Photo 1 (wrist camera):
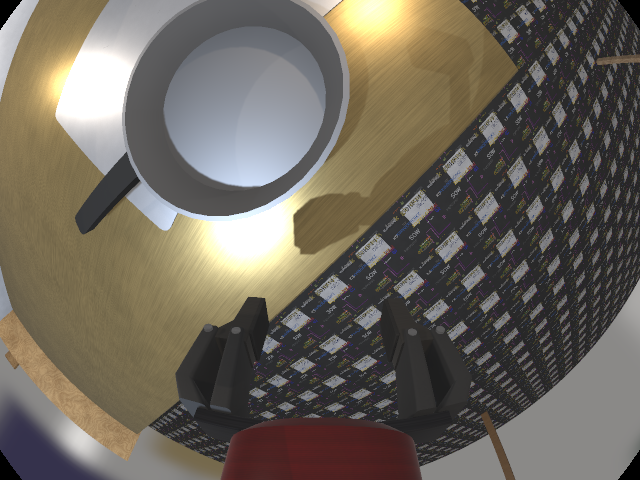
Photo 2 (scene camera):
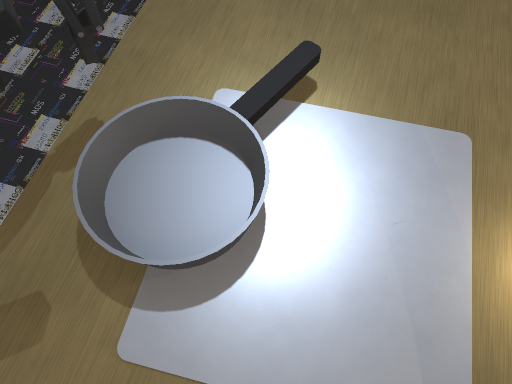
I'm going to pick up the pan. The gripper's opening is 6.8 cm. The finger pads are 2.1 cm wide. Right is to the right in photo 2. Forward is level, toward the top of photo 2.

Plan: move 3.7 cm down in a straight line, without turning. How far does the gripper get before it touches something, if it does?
All the way
